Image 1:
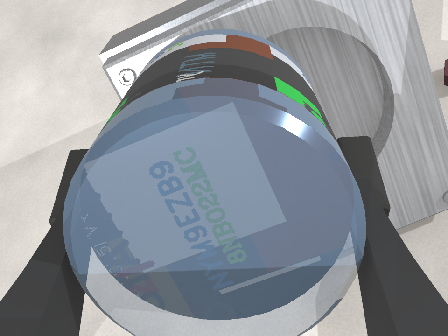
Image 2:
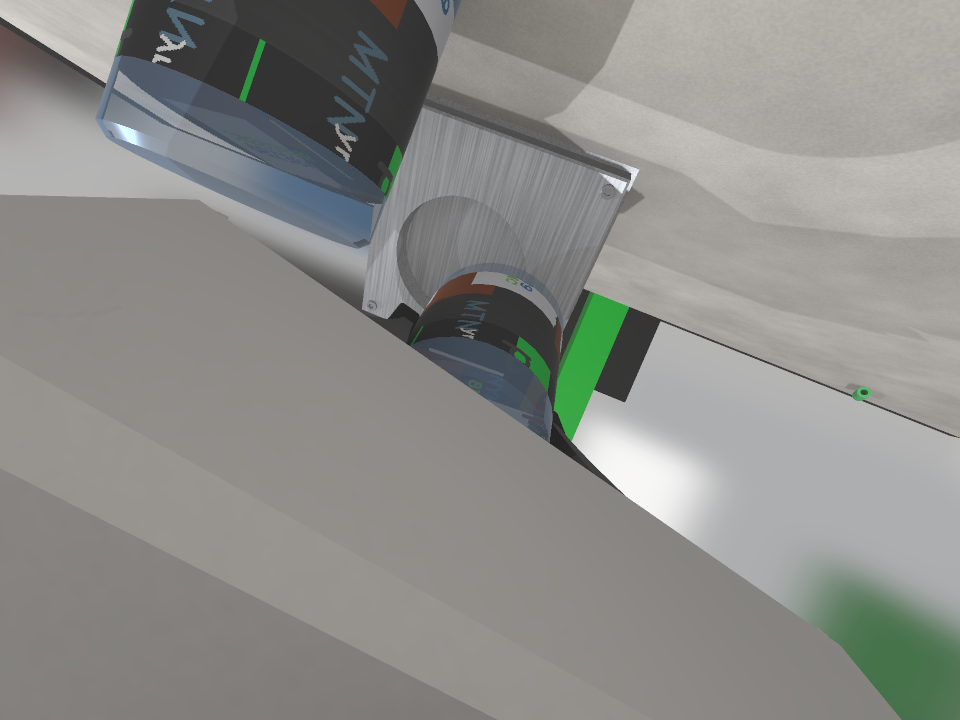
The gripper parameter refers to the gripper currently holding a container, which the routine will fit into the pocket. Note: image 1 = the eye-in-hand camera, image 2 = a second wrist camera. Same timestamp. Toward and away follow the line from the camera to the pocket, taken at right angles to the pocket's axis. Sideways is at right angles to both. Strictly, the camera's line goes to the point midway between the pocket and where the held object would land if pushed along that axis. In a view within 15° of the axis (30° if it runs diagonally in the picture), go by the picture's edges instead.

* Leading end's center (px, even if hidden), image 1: [222, 123]
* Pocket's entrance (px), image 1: [305, 118]
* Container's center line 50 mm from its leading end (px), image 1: [216, 205]
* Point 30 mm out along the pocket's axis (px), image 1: [328, 155]
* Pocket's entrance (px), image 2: [458, 266]
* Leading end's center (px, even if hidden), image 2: [495, 323]
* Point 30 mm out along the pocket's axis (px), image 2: [431, 296]
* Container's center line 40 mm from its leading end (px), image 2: [473, 384]
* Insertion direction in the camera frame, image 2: [0.29, -0.53, 0.79]
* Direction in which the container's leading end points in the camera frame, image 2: [0.22, -0.58, 0.78]
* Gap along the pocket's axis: 0.010 m
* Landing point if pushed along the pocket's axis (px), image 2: [501, 312]
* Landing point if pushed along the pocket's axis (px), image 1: [220, 113]
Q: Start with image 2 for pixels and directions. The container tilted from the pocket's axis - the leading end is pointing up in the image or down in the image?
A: Up
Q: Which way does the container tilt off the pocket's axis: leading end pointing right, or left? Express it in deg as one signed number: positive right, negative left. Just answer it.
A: -4.3
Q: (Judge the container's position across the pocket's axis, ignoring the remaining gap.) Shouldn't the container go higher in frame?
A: Yes
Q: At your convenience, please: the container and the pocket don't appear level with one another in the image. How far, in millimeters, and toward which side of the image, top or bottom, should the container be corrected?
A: Toward the top, 19 mm
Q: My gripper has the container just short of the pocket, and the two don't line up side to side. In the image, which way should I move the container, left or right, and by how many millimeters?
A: Left, 19 mm
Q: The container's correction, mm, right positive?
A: -19 mm
